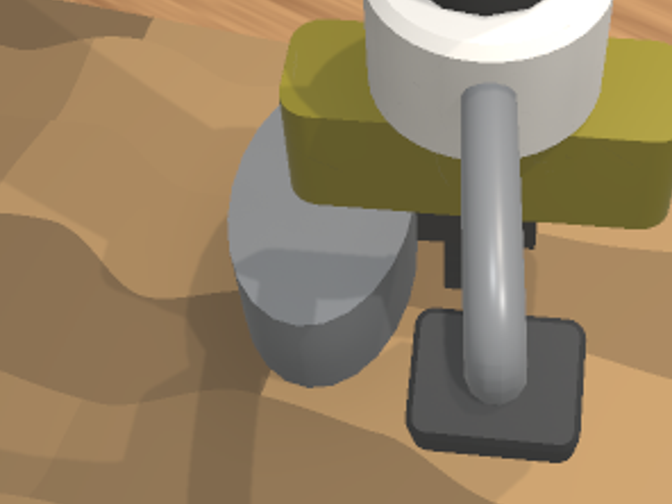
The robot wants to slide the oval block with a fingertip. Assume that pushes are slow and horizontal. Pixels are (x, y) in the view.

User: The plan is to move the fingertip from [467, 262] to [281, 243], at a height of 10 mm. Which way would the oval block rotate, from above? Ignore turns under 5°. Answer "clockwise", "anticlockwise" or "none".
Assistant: none
